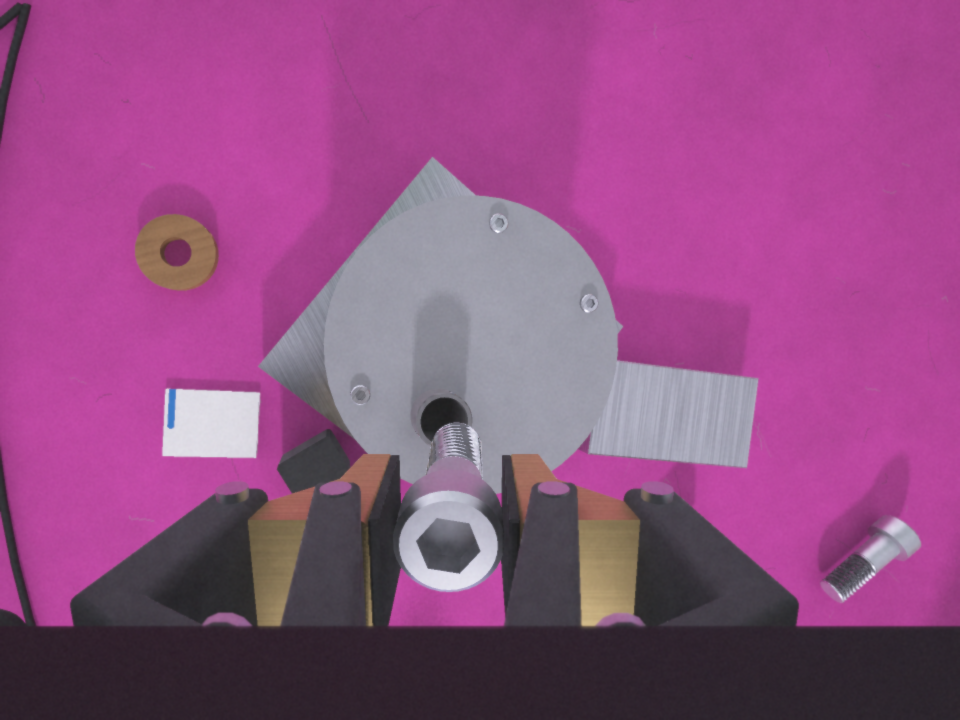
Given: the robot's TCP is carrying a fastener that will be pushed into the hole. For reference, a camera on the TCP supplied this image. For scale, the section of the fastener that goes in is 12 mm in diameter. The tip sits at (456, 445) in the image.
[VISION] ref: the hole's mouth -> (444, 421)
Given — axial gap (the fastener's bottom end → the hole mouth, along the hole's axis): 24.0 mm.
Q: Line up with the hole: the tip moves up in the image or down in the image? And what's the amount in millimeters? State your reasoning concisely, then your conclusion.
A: Tip at (456, 445), hole at (444, 421)
Gap along the axis ≈ 24.0 mm
Pushed straight in, it lands at (440, 429)
Its miss has a component of 8.6 px down in the image
Scale that way ≈ 3.62 px/mm
Offset = 8.6 / 3.62 = 2.4 mm
Answer: up, 2.4 mm
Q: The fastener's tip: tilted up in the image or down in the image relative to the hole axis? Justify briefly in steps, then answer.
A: Tip at (456, 445)
30 mm back along its center line: (451, 503)
If it were straight, that would be at (486, 472)
The difference has a component of 30.3 px down in the image
At about 5.26 px/mm, that's 30.3 / 5.26 = 5.8 mm
Its rear end leans asin(5.8 / 30) = 11° that way, so its tip points up in the image
Answer: up
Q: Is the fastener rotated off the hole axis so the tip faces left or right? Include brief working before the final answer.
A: Tip at (456, 445)
30 mm back along its center line: (451, 503)
If it were straight, that would be at (486, 472)
The difference has a component of 32.8 px left
At about 5.21 px/mm, that's 32.8 / 5.21 = 6.3 mm
Its rear end leans asin(6.3 / 30) = 12° that way, so its tip points right
Answer: right
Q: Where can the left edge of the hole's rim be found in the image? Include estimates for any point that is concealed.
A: (420, 421)
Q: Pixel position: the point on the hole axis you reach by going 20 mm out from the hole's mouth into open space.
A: (458, 432)
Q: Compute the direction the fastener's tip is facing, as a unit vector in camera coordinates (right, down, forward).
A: [0.00, -0.23, 0.97]
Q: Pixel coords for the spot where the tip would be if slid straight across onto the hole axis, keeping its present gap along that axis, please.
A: (461, 435)
